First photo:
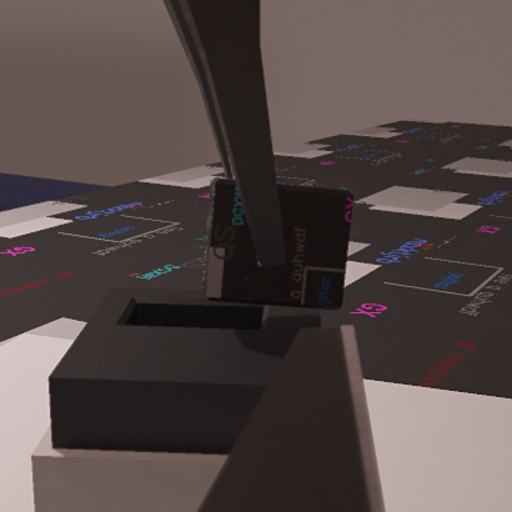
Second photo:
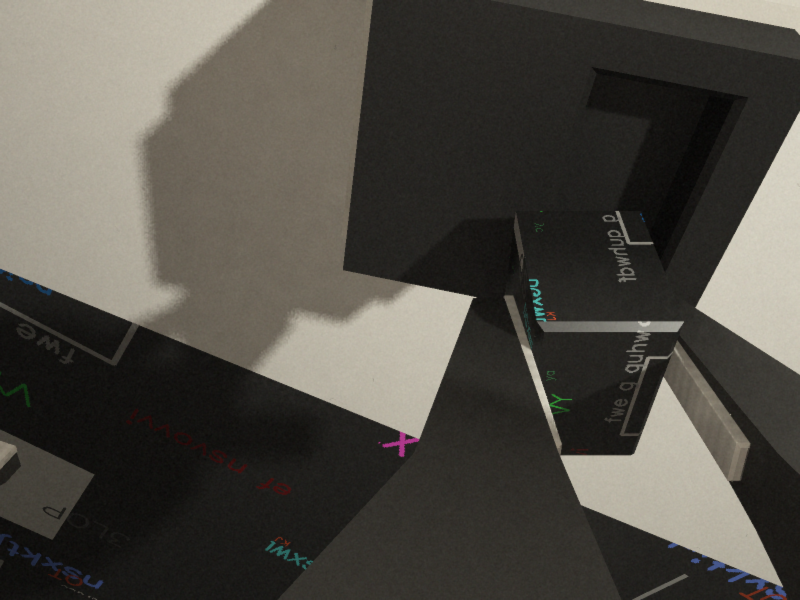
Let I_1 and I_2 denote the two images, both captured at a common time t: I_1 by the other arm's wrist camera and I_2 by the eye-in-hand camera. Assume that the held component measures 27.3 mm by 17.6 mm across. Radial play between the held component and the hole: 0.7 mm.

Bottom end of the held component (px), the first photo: (269, 299)
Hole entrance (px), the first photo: (196, 312)
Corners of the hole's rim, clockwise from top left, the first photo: (137, 297), (264, 302), (260, 328), (121, 323)
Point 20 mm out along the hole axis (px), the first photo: (196, 220)
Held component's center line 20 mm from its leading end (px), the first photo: (278, 202)
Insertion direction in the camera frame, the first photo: [-0.03, 0.95, 0.31]
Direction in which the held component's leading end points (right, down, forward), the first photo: [-0.09, 0.98, 0.17]
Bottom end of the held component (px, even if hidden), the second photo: (562, 278)
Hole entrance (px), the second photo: (630, 182)
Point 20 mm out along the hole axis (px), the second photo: (646, 260)
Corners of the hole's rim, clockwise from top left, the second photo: (597, 76), (736, 103), (658, 271), (541, 247)
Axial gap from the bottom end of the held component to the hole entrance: 5.0 mm
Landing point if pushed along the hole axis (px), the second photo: (561, 259)
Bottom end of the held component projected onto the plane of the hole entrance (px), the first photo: (268, 323)

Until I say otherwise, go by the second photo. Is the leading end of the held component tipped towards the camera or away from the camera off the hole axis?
Towards

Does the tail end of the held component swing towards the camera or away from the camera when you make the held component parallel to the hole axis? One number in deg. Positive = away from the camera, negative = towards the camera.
-7

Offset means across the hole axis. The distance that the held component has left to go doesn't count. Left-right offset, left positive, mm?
11.4 mm

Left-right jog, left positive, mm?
-11.4 mm

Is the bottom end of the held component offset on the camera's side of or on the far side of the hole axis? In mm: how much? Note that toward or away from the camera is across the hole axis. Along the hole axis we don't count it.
Far side, 12.3 mm

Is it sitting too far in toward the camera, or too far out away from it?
Too far out away from it

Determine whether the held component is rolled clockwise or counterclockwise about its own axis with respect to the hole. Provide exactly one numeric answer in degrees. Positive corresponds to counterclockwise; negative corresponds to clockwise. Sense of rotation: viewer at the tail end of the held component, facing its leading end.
8

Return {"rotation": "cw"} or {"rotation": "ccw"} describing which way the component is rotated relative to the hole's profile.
{"rotation": "ccw"}

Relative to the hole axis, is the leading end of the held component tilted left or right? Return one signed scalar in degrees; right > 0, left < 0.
-7

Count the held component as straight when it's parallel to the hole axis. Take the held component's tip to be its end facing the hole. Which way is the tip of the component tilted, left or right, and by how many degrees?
Left, 7 degrees

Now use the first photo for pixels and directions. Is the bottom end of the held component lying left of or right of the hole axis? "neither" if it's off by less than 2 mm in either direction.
Right

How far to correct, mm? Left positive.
15.4 mm

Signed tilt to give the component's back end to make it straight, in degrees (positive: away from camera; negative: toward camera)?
-9°

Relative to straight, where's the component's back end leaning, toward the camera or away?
It's leaning away from the camera.

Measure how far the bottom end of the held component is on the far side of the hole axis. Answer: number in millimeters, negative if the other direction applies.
-6.8
